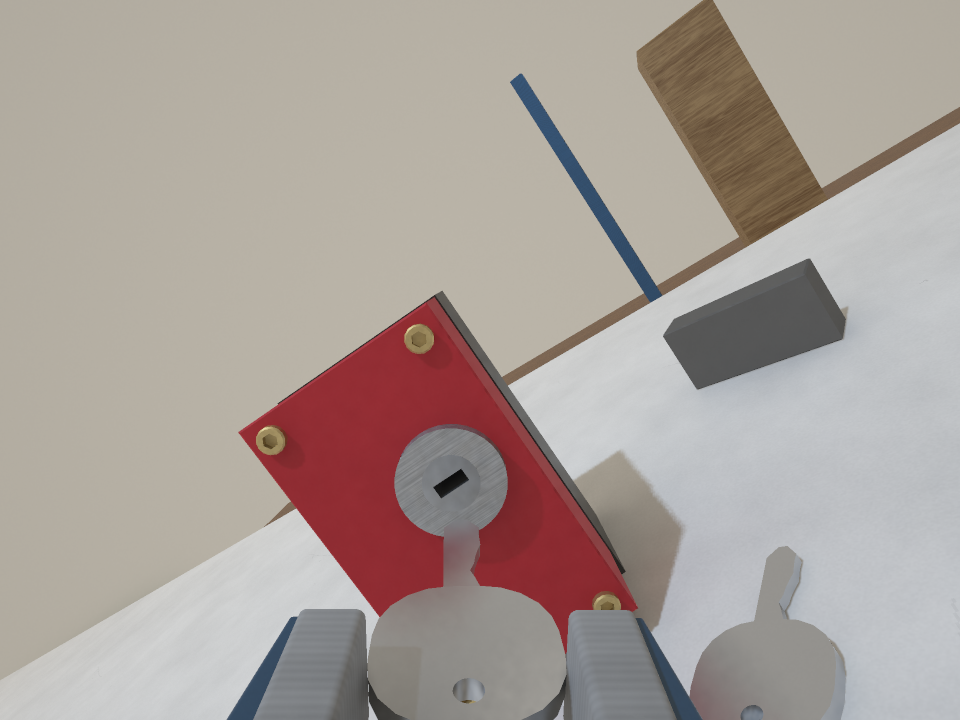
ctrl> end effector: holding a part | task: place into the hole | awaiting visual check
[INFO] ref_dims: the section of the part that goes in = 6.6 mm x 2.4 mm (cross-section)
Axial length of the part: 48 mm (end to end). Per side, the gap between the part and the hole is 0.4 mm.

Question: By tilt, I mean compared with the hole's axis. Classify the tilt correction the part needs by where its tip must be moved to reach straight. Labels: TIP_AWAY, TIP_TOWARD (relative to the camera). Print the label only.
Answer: TIP_AWAY
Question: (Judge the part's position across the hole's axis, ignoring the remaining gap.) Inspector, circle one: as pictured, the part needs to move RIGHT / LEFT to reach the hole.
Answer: Left
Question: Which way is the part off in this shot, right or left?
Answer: It's off to the right.
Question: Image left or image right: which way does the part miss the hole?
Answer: Image right
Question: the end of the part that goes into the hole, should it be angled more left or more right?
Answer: right
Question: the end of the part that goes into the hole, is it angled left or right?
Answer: left
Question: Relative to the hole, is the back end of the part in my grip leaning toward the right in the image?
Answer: Yes
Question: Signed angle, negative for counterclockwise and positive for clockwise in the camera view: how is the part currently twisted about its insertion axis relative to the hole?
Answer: 35°
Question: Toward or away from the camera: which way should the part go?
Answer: Toward the camera
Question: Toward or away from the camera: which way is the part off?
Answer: Away from the camera
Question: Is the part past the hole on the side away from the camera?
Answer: Yes
